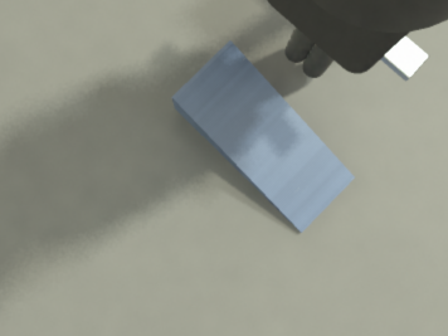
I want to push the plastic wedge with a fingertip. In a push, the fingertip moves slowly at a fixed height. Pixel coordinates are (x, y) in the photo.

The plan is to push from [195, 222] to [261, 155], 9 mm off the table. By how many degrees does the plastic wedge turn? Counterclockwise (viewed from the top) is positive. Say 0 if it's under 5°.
21
